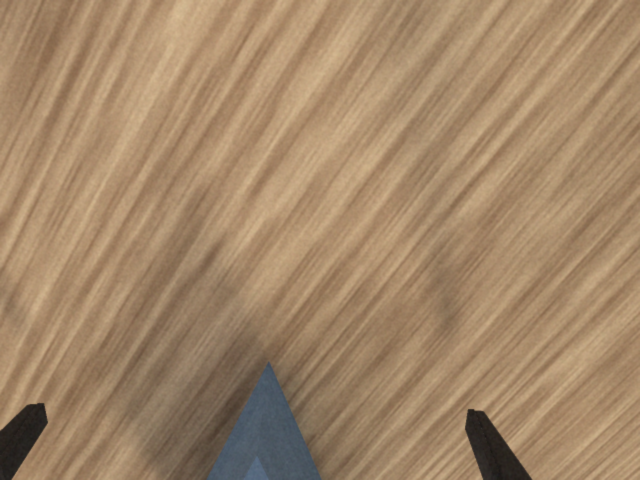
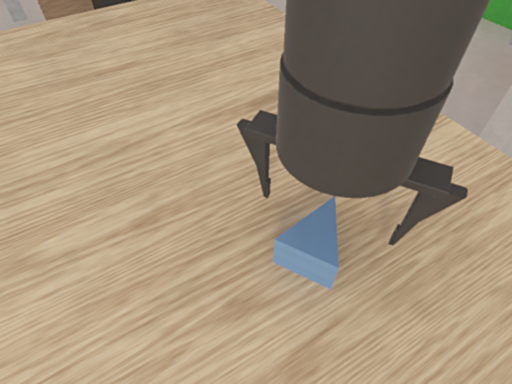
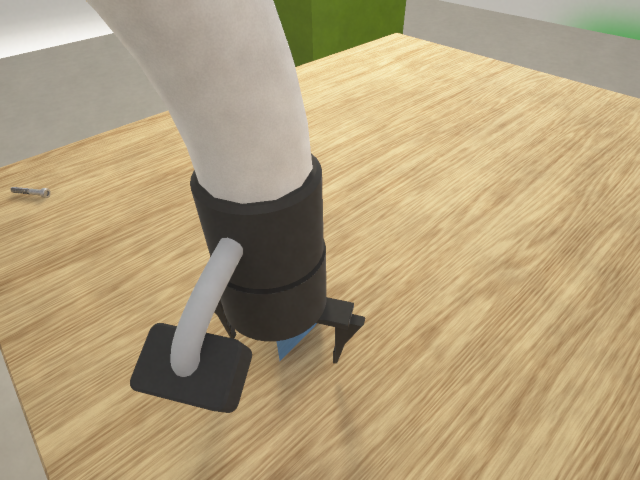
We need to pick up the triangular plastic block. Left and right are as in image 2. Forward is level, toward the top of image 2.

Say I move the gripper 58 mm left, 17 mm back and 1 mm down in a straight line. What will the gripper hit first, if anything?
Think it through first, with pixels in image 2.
Path of the gripper's tip: [325, 217] to [241, 238]
Height above the table: 10 mm to 9 mm
After 40 mm, a finger hits the triangular plastic block at [336, 245].
Answer: The triangular plastic block
